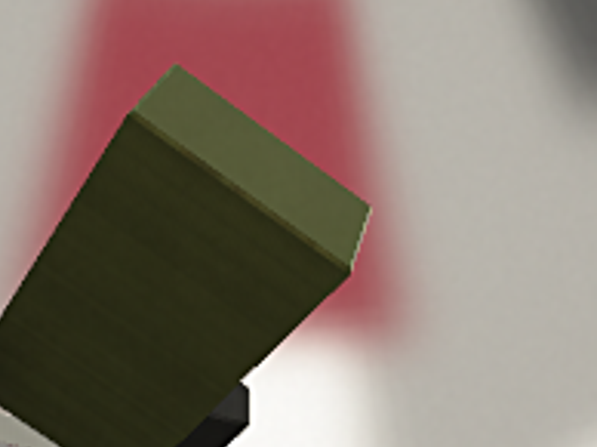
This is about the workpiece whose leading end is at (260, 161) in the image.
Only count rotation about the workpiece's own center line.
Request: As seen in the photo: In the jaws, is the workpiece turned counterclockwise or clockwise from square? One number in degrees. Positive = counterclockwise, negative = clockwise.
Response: -21

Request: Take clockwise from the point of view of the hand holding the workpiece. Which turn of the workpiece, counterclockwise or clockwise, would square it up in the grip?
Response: clockwise

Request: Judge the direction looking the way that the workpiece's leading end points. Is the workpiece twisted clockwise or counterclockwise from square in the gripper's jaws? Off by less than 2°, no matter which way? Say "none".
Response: counterclockwise

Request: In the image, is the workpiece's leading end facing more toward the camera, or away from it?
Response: toward
